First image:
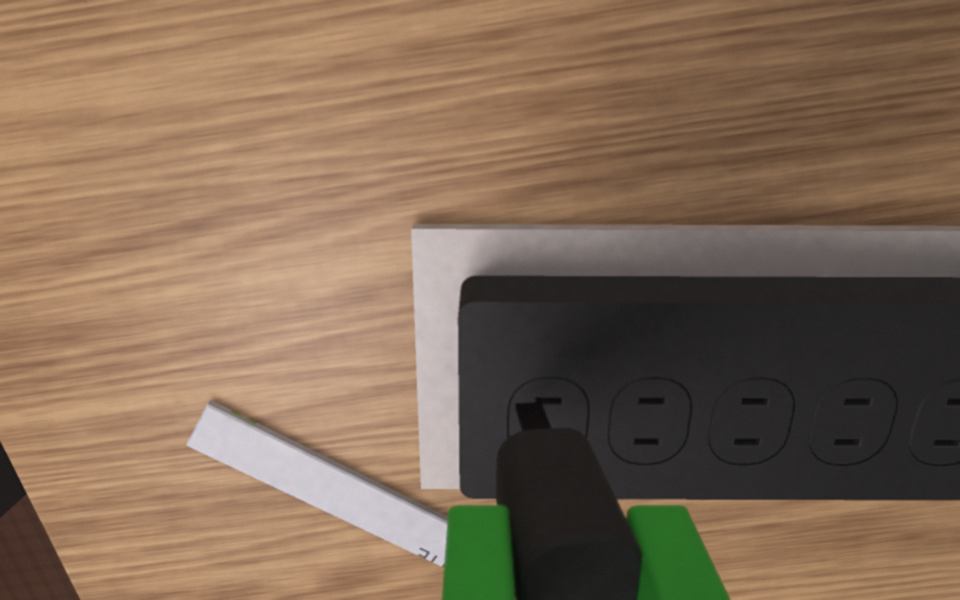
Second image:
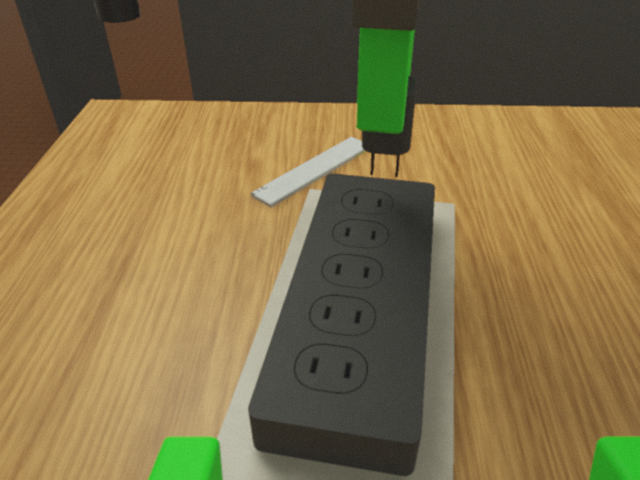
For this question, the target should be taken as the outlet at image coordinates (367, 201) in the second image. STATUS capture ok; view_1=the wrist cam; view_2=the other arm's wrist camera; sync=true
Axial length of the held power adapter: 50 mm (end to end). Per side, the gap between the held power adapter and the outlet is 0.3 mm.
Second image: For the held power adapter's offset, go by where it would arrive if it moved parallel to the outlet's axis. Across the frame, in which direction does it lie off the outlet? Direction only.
right
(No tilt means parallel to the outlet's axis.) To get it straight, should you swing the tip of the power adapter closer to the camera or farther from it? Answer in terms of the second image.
closer
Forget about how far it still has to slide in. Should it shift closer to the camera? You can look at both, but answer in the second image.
Yes
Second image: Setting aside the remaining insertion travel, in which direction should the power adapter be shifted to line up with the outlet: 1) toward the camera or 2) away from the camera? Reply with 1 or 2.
1
